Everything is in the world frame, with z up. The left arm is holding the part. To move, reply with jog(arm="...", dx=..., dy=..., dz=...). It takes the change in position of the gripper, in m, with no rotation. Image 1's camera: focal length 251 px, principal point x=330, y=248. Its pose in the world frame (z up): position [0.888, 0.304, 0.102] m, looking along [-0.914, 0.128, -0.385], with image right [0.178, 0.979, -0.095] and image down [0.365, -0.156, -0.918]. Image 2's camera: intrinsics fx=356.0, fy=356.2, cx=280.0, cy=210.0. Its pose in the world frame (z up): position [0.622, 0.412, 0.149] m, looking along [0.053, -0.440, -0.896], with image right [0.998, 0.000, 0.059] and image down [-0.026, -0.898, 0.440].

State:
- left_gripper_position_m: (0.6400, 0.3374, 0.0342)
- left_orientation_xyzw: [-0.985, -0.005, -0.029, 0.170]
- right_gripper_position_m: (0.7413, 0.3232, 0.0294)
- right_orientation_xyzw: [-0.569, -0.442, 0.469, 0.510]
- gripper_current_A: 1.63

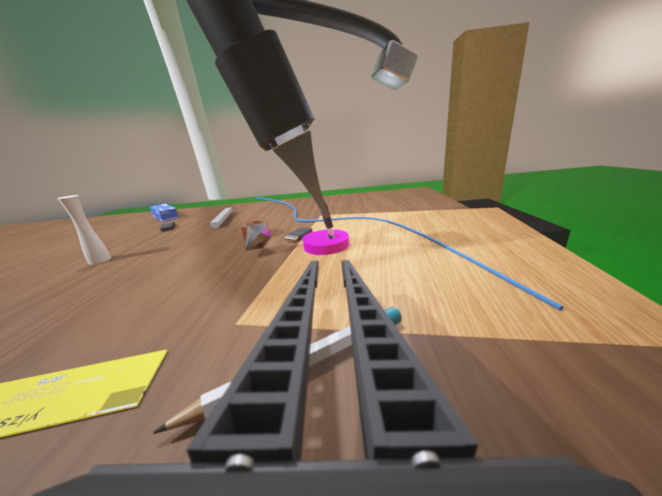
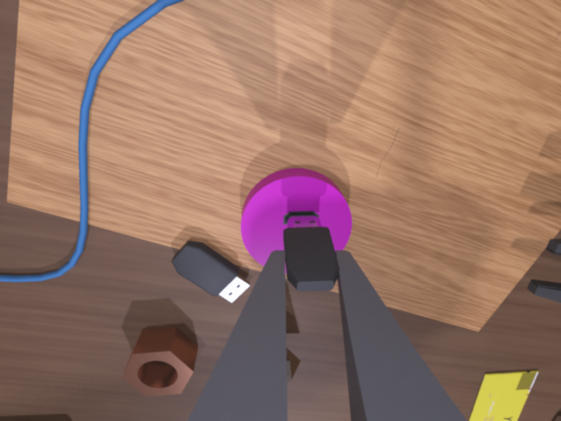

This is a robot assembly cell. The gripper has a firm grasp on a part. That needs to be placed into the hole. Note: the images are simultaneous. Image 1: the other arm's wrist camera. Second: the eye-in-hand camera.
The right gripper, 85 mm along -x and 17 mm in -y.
jog(arm="right", dx=-0.0850, dy=-0.0170, dz=0.0000)
